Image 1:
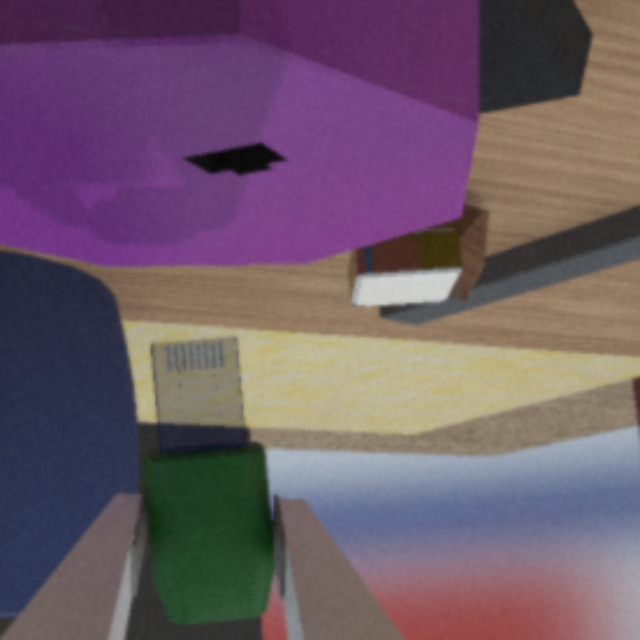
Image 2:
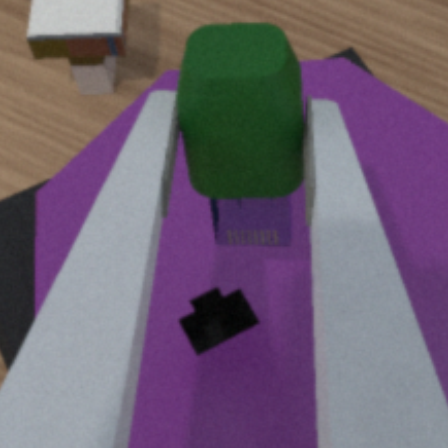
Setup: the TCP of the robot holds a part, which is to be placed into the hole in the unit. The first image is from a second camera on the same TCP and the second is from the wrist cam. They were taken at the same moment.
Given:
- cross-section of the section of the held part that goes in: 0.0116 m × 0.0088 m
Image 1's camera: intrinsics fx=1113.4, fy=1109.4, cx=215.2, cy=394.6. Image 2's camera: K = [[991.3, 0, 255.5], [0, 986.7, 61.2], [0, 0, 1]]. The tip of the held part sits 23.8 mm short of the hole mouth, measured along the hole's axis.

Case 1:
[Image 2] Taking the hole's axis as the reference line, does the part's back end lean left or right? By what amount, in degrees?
left, 7°

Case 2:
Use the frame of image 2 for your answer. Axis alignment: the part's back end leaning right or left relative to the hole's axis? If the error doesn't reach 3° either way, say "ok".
left

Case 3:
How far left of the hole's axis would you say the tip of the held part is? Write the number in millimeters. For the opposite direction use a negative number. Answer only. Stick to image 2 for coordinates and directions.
-4.8

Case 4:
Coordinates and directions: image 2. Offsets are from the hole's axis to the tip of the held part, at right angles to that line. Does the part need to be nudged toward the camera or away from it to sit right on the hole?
Toward it

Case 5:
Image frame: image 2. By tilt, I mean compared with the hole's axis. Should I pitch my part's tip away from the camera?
Yes.

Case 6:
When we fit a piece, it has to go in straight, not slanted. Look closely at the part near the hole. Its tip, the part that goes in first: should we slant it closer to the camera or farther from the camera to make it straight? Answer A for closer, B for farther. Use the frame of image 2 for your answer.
B

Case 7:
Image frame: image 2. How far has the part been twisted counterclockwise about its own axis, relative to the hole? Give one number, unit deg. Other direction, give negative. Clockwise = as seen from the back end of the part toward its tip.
-32

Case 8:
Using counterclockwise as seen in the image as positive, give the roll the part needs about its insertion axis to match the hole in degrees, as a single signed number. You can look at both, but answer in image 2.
32

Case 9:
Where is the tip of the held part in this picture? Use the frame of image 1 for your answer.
[193, 339]

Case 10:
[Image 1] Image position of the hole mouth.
[235, 159]

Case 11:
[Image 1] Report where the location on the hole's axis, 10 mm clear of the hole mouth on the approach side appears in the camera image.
[233, 230]

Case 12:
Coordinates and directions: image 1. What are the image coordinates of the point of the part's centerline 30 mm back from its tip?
[213, 556]

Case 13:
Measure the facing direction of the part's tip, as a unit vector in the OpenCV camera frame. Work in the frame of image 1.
[-0.09, -0.99, -0.05]

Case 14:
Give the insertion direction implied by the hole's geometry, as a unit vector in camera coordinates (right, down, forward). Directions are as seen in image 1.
[0.03, -0.99, 0.15]

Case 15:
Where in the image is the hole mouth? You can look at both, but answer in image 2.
[219, 321]

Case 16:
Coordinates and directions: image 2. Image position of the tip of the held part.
[254, 229]

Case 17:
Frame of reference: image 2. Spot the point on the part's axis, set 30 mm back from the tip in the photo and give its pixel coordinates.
[240, 91]

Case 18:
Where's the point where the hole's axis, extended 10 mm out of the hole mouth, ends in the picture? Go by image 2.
[220, 298]

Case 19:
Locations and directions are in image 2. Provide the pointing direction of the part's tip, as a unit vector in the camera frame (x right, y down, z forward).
[0.07, 0.74, 0.67]

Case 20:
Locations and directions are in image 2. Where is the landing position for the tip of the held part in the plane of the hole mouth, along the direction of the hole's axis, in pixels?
[248, 291]

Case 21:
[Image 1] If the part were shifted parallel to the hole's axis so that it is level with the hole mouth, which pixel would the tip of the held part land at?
[199, 172]
